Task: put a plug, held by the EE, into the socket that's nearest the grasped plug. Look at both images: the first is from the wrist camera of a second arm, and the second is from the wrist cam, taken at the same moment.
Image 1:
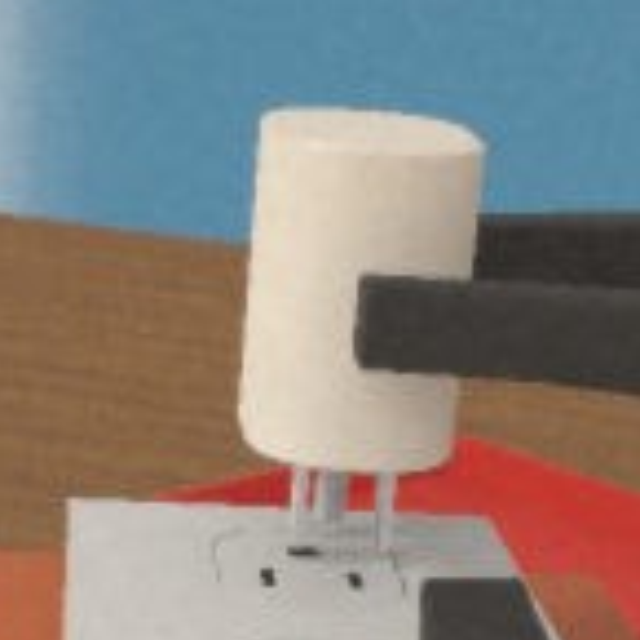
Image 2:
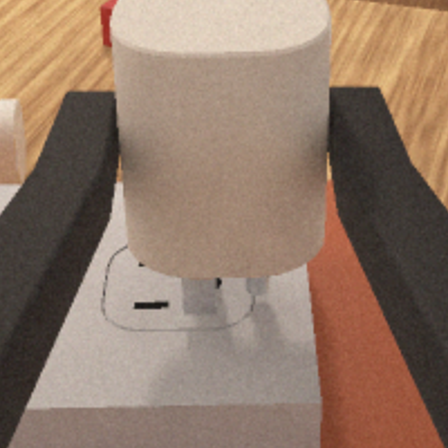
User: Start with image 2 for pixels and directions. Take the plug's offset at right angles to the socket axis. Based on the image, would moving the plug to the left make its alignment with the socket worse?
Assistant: No

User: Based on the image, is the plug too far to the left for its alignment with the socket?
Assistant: No

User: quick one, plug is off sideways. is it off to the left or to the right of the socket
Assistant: to the right

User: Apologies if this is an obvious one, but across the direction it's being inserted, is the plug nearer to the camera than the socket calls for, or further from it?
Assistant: nearer

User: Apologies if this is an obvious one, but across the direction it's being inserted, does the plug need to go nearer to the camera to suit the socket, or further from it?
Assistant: further

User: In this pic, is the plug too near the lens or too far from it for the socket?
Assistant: Too near
